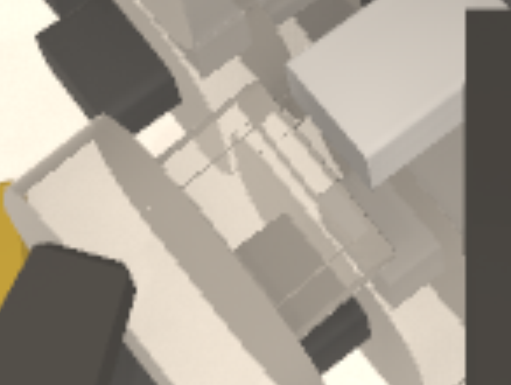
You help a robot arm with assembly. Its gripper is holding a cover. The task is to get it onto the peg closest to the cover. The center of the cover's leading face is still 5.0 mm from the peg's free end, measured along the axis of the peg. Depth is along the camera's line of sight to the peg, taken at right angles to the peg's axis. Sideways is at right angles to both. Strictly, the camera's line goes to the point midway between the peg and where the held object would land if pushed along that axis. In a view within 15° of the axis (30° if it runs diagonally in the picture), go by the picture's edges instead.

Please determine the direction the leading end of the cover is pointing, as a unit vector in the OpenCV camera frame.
[0.75, -0.56, 0.35]
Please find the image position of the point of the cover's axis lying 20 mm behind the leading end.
[196, 273]
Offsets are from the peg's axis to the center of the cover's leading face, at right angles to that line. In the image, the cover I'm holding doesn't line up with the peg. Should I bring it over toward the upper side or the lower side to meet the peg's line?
upper
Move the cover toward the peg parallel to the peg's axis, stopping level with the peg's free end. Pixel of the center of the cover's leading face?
[344, 154]
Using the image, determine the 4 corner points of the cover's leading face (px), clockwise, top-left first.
[256, 76], [399, 254], [367, 270], [235, 104]
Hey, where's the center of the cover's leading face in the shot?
[313, 176]
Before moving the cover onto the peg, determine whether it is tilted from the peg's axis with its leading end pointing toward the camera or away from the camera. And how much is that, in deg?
2 degrees away
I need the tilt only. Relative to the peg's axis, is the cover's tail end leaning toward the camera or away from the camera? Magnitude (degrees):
2 degrees toward
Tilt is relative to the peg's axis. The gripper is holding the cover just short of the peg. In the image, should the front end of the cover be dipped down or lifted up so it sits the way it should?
down
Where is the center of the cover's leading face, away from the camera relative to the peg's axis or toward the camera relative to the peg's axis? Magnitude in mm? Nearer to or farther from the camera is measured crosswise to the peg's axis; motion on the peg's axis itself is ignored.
Hard to tell from this view: somewhere between 1 mm toward and 10 mm away. A closer look or another angle would help.
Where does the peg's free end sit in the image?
[328, 126]
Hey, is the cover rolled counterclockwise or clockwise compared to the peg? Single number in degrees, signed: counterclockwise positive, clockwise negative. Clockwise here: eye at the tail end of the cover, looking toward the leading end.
-22
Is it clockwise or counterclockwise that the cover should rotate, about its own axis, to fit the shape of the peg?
Counterclockwise
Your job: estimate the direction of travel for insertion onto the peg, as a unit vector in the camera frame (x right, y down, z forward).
[0.79, -0.53, 0.31]
